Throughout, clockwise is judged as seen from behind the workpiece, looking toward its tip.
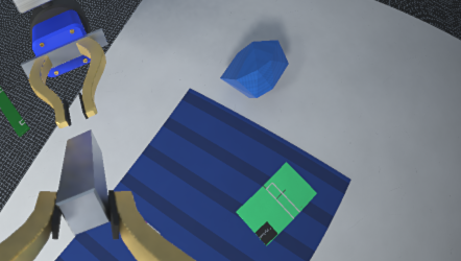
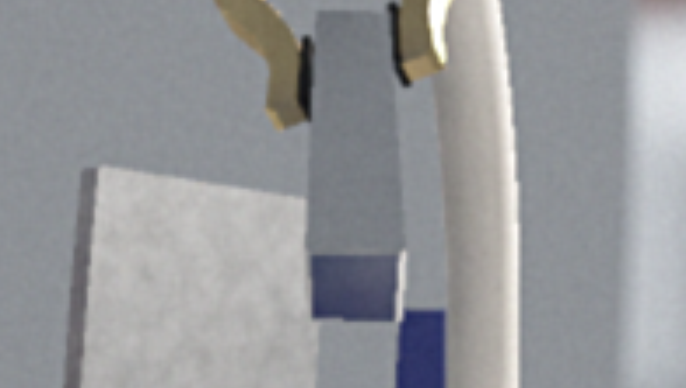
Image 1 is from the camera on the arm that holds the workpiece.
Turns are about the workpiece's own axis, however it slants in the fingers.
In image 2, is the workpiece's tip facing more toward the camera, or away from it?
toward

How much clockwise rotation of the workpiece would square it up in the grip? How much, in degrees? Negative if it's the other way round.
24.8

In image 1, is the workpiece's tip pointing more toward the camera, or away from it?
away
